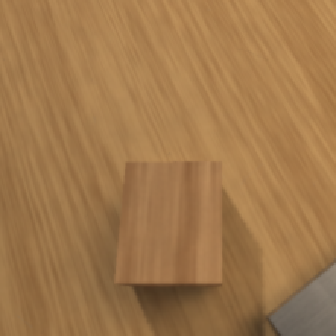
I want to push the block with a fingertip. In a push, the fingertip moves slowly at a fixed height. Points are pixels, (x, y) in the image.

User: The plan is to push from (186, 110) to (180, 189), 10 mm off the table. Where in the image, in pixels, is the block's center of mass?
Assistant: (175, 226)

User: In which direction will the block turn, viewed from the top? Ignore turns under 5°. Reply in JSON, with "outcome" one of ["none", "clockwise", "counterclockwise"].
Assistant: {"outcome": "none"}
